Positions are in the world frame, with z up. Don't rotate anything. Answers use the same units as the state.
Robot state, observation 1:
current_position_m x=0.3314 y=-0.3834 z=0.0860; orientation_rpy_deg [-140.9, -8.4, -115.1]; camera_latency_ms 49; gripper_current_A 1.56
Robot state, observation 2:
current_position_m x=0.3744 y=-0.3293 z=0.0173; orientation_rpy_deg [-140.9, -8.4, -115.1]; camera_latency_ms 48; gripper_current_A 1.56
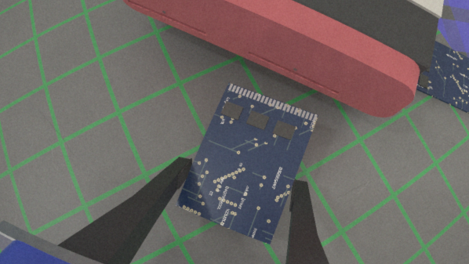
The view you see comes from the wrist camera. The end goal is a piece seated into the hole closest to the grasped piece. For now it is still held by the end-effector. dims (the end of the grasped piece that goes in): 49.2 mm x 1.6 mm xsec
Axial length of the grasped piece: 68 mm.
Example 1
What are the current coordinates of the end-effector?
x=0.3744 y=-0.3293 z=0.0173

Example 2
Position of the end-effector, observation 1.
x=0.3314 y=-0.3834 z=0.0860
